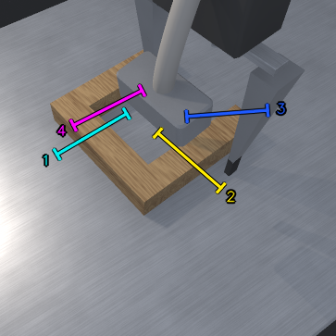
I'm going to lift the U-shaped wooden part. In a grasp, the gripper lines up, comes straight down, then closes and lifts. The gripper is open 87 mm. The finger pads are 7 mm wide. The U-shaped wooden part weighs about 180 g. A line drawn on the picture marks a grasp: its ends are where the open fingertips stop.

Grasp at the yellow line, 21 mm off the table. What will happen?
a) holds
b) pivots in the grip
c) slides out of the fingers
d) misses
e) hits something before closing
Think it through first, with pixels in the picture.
Open fingertips: [157, 132] and [220, 187]
Way in: clear.
The fingers overlap it by 5 mm from their tips.
Width at the pads: 29 mm
Once gripped, the pads press on it head-on.
Weight: about 180 g
Center of mass: [140, 127], 64 mm horizontally from the middle of where it's gripped
The pads can hold that.
Answer: a
